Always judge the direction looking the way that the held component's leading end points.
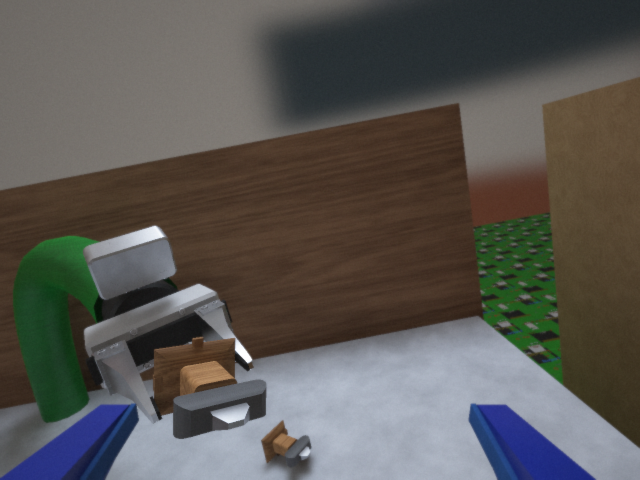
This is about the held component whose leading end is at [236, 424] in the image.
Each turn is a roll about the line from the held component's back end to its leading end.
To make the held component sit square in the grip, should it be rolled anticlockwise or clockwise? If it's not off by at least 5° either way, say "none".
Clockwise
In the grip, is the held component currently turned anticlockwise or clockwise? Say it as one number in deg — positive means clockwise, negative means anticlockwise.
-19
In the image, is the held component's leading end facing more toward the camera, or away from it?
Toward
